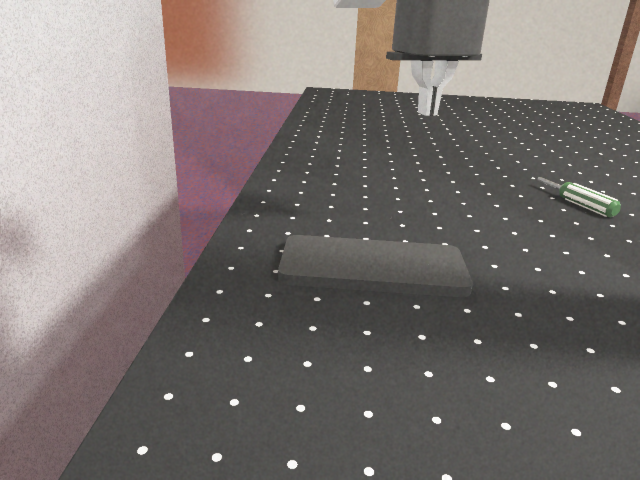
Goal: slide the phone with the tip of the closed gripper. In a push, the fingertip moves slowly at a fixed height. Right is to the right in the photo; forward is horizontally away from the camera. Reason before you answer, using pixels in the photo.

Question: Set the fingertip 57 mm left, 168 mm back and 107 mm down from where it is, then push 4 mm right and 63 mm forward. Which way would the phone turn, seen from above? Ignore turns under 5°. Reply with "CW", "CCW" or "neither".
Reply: Center of mass: [373, 263]
Path: [374, 308] to [371, 266]
Looking along the push, its line passes 1 mm left of the center of mass.
That leaves almost no lever to turn it.
Answer: neither
